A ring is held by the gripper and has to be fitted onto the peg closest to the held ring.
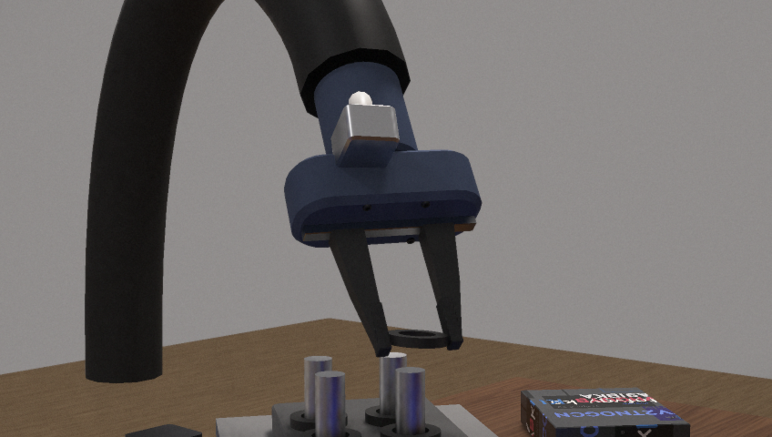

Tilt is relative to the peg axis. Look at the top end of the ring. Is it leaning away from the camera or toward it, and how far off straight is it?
Away from the camera, 2.2 degrees
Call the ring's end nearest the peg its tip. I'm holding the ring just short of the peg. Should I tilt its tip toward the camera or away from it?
Away from the camera.
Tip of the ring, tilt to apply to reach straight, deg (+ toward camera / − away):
-2.2°
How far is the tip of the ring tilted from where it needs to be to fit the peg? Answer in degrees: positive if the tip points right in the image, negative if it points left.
-3.2°
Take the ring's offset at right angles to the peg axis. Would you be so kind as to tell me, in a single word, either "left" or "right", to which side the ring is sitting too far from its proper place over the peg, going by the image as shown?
right
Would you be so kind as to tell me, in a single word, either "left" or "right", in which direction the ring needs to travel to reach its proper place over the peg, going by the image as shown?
left
